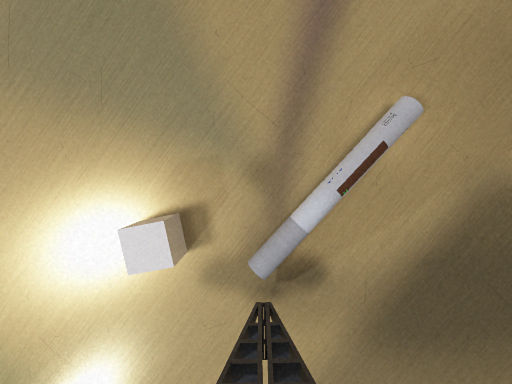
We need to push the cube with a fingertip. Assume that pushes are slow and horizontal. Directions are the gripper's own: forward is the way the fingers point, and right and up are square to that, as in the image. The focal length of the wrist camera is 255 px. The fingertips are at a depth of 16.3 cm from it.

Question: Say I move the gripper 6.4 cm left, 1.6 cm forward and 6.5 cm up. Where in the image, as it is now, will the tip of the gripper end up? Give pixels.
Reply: (159, 204)

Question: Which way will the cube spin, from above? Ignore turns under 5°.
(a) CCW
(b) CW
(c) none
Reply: a

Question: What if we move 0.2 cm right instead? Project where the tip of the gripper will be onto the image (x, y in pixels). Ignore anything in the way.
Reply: (266, 306)

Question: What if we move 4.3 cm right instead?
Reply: (331, 304)

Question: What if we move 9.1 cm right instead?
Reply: (407, 303)
